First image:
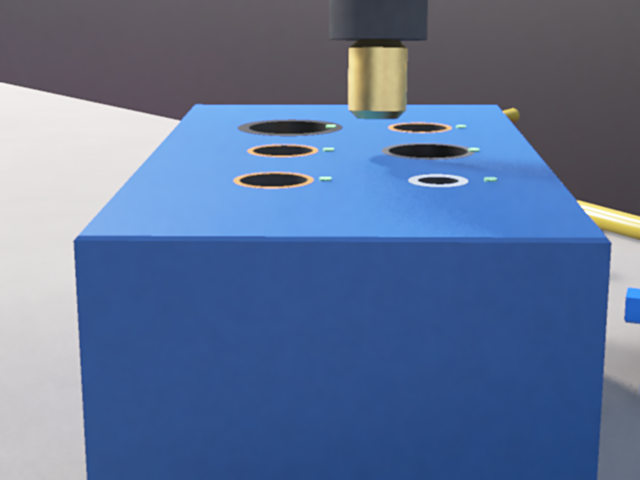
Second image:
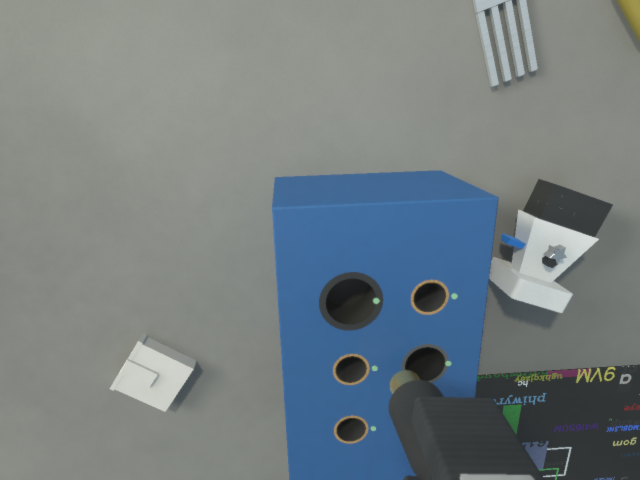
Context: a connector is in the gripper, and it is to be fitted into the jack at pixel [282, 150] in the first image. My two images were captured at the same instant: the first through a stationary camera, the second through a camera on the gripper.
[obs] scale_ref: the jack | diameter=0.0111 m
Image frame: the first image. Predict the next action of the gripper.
Tilt the connector's tail end 7° toward the viewer, pivoting on its tip. Move the connector 17.1 mm to the left and 2.2 mm away from the viewer. Then push it straight in.
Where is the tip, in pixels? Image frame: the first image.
[377, 118]
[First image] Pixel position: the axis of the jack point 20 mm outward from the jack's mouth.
[281, 40]
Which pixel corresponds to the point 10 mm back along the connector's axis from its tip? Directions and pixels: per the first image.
[378, 62]
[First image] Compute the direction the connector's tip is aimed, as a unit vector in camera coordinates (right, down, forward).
[-0.01, 0.99, 0.13]
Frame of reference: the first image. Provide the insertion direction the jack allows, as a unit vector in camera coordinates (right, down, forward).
[0.00, 0.97, 0.25]
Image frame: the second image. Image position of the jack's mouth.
[351, 369]
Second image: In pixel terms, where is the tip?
[403, 381]
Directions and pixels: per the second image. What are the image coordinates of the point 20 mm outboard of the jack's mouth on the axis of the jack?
[361, 408]
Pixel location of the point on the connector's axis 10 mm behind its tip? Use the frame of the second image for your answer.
[412, 398]
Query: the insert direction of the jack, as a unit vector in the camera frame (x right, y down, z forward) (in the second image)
[-0.07, -0.33, 0.94]
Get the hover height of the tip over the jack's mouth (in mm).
6.2
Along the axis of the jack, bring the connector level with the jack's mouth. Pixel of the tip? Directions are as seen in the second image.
[399, 370]
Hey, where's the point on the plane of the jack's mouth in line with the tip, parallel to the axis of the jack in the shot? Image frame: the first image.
[376, 152]
